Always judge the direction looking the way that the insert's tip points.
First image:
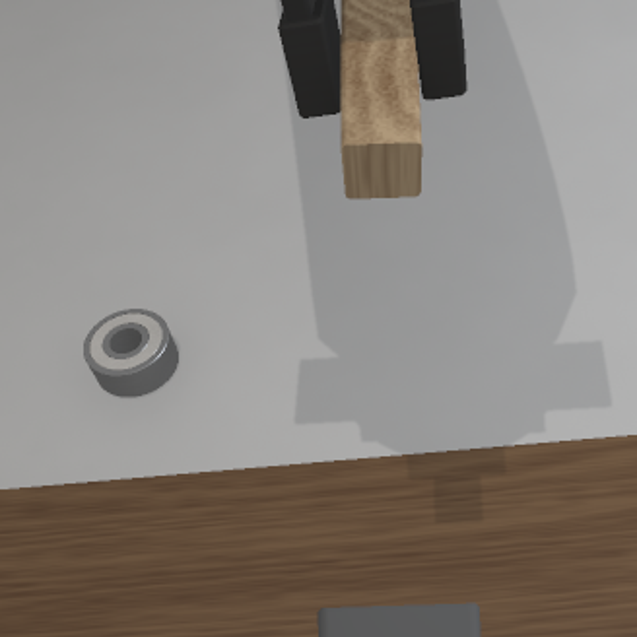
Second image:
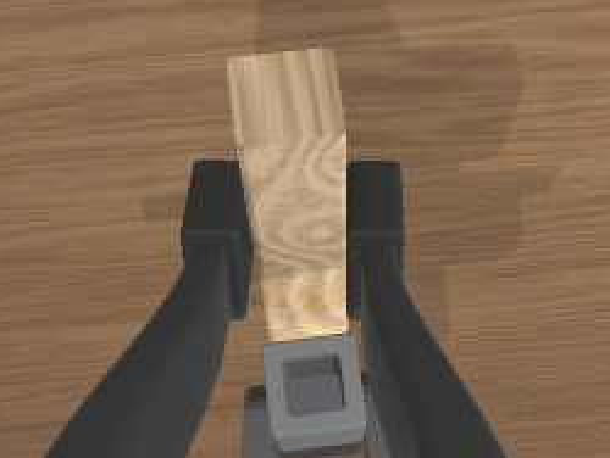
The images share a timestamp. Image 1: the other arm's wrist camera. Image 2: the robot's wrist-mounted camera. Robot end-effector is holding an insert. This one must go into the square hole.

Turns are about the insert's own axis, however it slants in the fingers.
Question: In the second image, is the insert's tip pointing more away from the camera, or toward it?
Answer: away
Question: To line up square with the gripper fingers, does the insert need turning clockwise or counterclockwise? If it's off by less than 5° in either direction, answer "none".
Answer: clockwise
